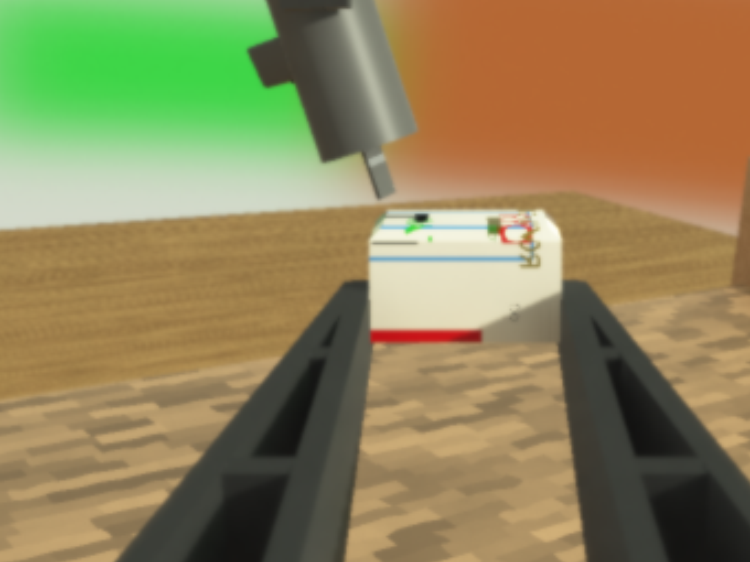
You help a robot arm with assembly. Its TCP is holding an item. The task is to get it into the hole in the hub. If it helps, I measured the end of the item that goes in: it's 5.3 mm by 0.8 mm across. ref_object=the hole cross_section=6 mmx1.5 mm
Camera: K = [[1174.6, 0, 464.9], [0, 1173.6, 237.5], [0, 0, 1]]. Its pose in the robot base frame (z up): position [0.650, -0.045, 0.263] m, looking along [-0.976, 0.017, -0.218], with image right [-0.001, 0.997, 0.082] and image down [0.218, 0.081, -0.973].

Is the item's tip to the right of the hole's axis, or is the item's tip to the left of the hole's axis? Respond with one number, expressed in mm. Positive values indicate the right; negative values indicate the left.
-4.8

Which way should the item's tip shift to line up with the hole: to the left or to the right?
Right

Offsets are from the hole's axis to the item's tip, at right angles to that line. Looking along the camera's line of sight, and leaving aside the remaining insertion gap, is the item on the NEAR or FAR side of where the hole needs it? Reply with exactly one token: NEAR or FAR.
FAR

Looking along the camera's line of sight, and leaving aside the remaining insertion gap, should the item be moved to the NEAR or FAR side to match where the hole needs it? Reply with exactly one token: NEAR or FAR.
NEAR

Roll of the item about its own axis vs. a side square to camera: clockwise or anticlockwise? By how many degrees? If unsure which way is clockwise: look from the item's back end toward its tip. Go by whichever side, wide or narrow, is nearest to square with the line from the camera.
Can't tell exactly from this view: probably between 38° clockwise and 10° clockwise. I'd look again from closer, or from another side.

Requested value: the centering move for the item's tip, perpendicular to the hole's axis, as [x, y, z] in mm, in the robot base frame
[5.0, 5.1, 0.5]

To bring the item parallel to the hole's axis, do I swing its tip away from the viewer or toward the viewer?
Away

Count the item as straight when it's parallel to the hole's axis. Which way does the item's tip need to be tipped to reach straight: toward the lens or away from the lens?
Away from the lens, by 5°.

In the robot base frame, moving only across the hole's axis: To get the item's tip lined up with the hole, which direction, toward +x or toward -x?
+x

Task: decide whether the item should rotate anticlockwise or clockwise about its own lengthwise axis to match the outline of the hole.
Anticlockwise

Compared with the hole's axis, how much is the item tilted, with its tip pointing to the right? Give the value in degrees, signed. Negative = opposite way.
+18

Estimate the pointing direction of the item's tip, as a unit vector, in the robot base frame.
[0.08, 0.39, -0.92]

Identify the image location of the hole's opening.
(421, 217)

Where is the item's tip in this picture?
(387, 196)

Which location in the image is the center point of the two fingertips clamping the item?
(327, 14)

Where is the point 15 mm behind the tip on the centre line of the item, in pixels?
(353, 96)

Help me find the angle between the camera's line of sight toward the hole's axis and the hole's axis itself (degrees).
79

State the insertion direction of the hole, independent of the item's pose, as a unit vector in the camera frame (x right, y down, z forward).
[0.00, 0.98, 0.21]

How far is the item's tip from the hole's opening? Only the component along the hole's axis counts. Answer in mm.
2.2 mm

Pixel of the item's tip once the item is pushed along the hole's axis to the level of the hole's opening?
(387, 210)

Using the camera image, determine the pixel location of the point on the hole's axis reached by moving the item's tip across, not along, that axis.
(421, 202)
